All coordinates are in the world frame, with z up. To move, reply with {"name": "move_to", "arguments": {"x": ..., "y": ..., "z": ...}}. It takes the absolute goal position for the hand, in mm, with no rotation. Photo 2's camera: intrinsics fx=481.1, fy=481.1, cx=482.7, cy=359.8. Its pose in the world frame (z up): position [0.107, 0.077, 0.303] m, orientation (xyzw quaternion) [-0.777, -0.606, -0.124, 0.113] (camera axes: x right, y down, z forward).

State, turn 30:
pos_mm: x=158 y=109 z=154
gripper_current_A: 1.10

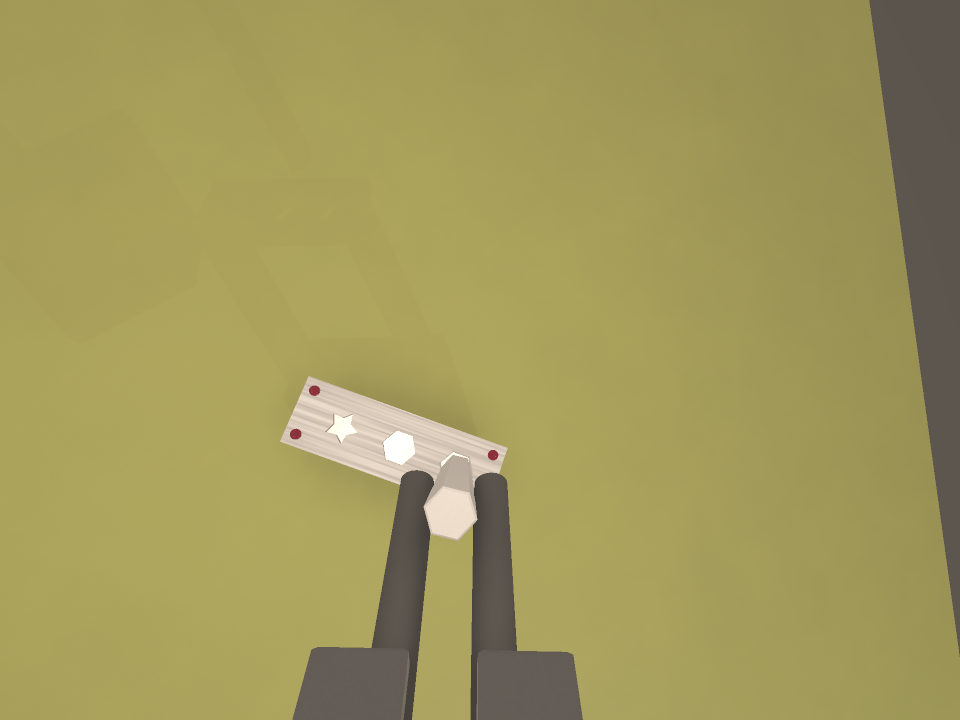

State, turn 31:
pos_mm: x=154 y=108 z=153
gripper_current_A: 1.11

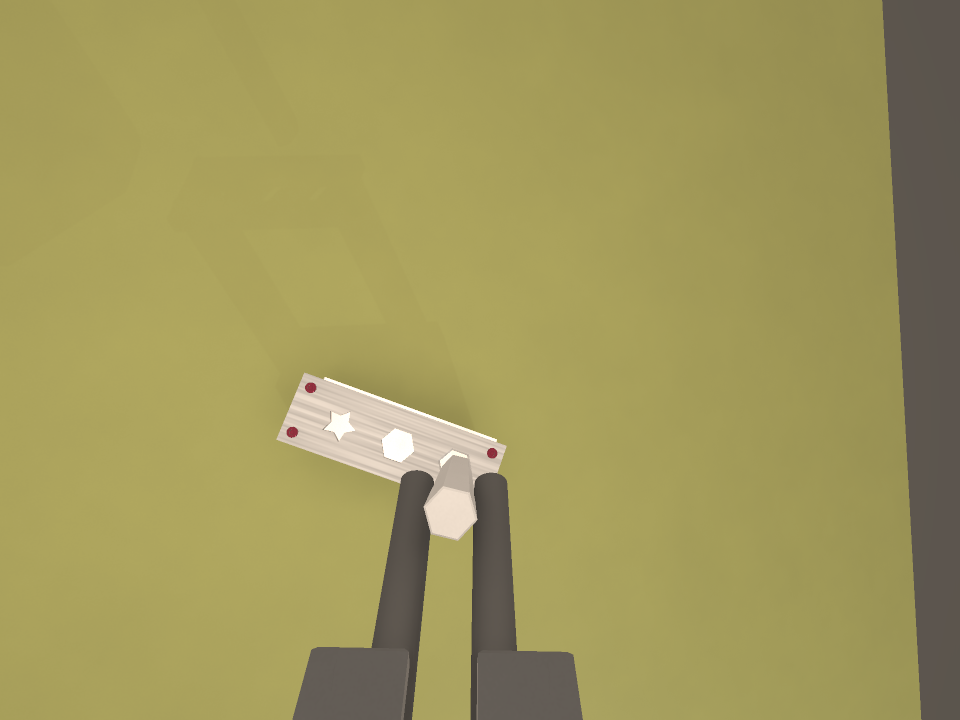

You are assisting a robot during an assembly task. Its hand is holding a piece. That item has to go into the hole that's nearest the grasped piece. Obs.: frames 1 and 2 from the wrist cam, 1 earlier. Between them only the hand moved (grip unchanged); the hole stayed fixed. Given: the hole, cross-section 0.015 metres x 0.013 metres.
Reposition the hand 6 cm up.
{"name": "move_to", "arguments": {"x": 154, "y": 108, "z": 213}}
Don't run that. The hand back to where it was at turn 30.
{"name": "move_to", "arguments": {"x": 158, "y": 109, "z": 154}}
